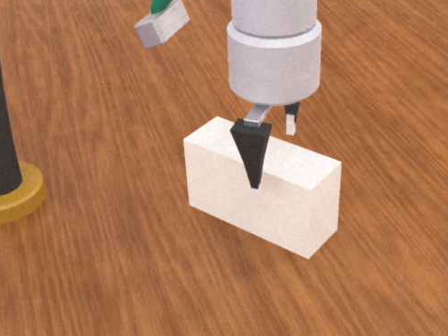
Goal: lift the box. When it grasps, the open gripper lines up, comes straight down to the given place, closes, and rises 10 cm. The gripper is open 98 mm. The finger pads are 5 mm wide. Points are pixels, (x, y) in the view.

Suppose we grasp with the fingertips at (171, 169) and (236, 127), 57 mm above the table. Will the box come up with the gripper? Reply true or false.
true
